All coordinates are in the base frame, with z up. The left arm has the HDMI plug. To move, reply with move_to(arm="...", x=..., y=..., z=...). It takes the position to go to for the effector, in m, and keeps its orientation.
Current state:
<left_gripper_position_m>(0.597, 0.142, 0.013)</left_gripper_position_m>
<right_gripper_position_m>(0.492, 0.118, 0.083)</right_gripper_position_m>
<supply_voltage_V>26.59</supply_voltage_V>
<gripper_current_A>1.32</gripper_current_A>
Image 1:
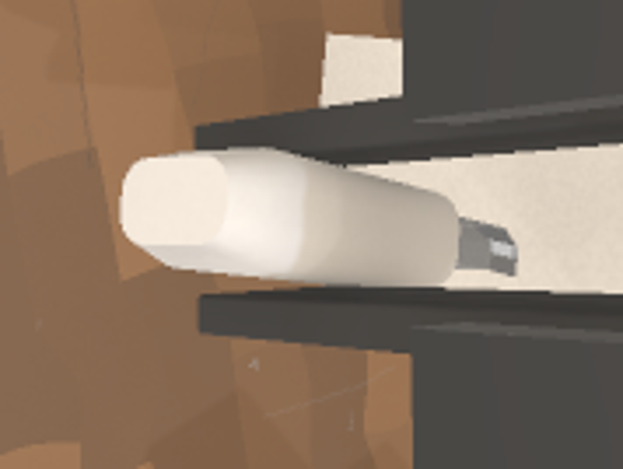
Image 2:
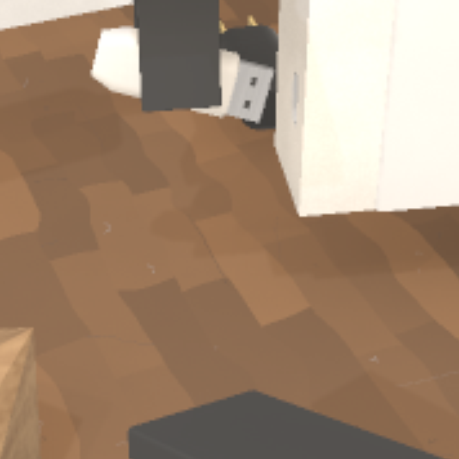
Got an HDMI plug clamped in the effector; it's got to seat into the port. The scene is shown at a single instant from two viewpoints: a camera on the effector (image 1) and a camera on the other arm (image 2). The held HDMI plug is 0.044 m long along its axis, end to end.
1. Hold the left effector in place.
move_to(arm="left", x=0.597, y=0.142, z=0.013)
